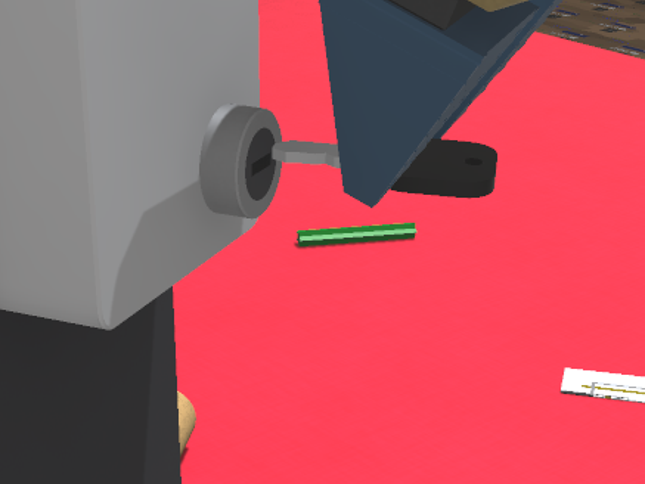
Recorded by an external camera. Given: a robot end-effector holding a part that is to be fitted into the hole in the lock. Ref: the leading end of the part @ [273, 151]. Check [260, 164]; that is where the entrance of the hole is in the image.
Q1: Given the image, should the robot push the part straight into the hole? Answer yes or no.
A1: No. Swing the part's back end 3° toward the bottom of the picture and 13° nearer to the camera, pivoting on its tip. Twist it 3° clockwise, as seen from its back end. Shift the part 3.0 mm toward the bottom of the picture and 1.3 mm nearer to the camera. Then slide it straight in.
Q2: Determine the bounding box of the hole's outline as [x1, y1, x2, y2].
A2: [251, 152, 270, 176]
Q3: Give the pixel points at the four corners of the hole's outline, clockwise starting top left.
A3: [251, 164], [270, 152], [270, 164], [251, 176]
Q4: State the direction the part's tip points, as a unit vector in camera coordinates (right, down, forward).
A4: [-1.00, -0.10, 0.03]
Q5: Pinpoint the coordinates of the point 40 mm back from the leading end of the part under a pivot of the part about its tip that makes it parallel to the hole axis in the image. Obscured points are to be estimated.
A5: [463, 179]
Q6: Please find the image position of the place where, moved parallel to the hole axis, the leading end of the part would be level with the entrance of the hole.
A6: [265, 150]
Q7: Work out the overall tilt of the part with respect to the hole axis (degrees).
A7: 14°
